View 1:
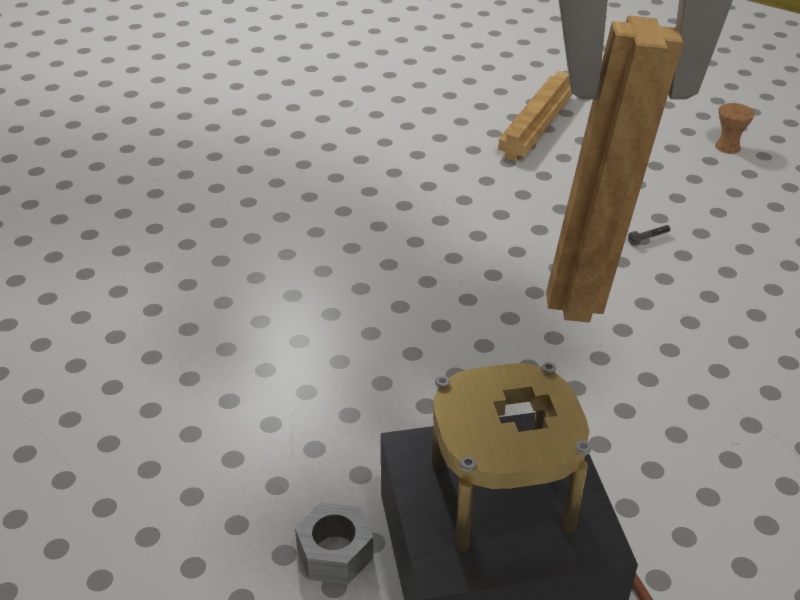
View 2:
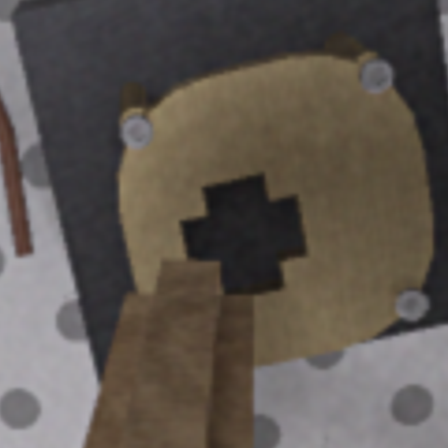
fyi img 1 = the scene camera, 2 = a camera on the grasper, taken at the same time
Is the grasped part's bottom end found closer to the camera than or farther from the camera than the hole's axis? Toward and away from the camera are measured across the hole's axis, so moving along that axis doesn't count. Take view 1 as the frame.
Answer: farther
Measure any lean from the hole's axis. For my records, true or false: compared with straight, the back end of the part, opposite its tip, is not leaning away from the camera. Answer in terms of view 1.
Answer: False
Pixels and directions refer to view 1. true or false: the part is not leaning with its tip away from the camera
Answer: true
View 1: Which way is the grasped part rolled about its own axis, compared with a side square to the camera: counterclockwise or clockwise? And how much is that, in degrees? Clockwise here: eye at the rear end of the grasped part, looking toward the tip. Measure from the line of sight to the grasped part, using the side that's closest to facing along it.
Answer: counterclockwise, 14.6 degrees
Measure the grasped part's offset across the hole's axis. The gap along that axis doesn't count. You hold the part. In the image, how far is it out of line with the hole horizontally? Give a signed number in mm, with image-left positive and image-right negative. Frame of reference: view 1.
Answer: -11 mm
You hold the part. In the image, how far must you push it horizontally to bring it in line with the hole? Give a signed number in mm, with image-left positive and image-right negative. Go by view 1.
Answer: +11 mm
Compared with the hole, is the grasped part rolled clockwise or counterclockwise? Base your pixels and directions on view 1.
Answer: clockwise
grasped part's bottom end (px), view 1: (574, 304)
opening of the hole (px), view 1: (525, 408)
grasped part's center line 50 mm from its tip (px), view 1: (611, 164)
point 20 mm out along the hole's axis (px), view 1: (530, 365)
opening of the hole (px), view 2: (244, 238)
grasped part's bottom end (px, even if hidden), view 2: (189, 321)
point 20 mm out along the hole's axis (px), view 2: (255, 268)
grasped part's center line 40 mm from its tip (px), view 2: (175, 422)
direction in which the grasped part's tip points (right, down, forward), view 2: [0.11, -0.40, 0.91]
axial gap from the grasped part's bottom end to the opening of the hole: 45 mm
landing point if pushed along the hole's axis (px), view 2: (175, 246)
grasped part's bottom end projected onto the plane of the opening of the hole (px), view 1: (558, 407)
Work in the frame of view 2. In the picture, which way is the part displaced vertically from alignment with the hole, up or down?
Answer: Down
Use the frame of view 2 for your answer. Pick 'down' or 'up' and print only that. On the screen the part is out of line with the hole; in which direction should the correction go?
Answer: up
